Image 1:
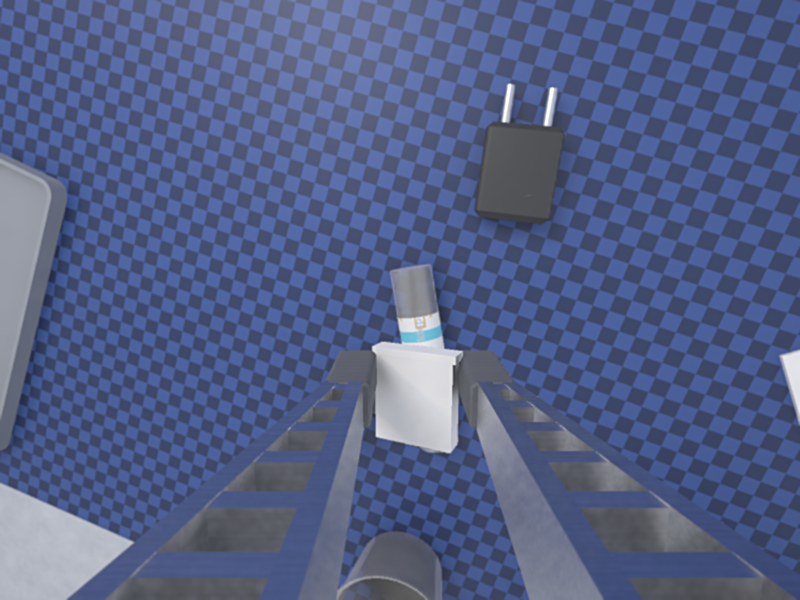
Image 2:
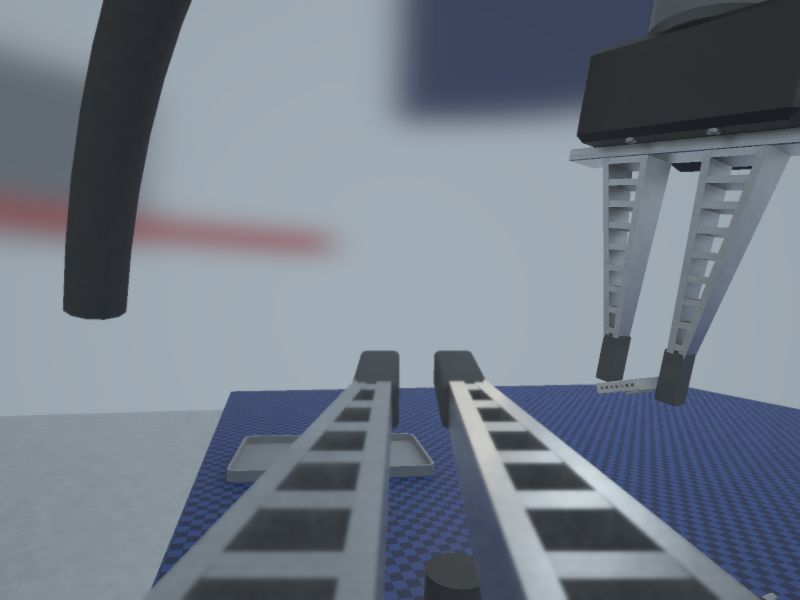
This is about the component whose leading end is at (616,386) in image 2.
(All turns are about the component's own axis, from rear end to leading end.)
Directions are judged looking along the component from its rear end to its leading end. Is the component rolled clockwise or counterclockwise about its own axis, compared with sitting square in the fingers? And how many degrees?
25° clockwise
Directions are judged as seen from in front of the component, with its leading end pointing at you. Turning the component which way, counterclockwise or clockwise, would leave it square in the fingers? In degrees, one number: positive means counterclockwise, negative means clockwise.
-25
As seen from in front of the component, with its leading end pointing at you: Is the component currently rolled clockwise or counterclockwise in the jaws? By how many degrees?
25° counterclockwise
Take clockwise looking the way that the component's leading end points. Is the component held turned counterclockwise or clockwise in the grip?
Clockwise
